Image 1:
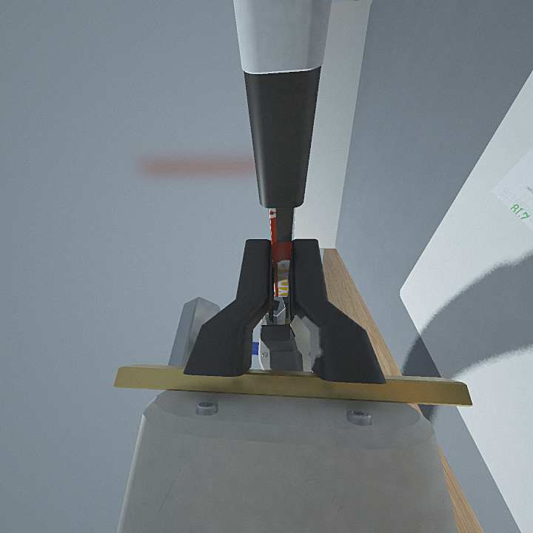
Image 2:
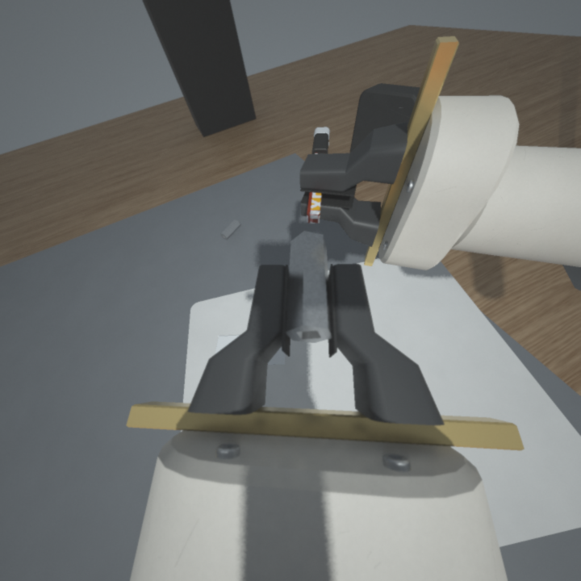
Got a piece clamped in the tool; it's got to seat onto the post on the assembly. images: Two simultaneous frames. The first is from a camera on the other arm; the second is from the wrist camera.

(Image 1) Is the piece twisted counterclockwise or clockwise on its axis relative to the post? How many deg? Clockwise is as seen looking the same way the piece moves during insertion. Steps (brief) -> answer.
Across its leading end, its midline runs from (262, 301) to (284, 307)
Matched to the post, that would run from (262, 304) to (285, 304)
So it's rolled about 14° counterclockwise
=> Counterclockwise, 14 degrees
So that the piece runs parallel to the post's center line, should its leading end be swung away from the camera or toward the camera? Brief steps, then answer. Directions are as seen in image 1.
Leading end at (273, 304)
30 mm back along its center line: (274, 320)
If it were straight, that would be at (274, 317)
The difference has a component of 3.2 px toward the camera
At about 1.32 px/mm, that's 3.2 / 1.32 = 2.4 mm
Its tail end leans asin(2.4 / 30) = 5° that way, so its leading end points away from the camera
=> Toward
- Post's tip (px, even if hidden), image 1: (281, 291)
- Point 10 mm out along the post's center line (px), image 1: (281, 298)
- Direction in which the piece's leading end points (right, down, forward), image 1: [-0.06, -0.58, -0.81]
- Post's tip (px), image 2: (313, 218)
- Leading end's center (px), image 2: (308, 244)
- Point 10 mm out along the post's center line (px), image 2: (311, 232)
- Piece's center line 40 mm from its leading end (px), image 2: (309, 334)
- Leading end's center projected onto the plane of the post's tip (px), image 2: (312, 210)
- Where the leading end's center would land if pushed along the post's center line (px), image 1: (272, 290)
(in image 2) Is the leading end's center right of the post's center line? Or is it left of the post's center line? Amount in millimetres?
Left, 0.7 mm
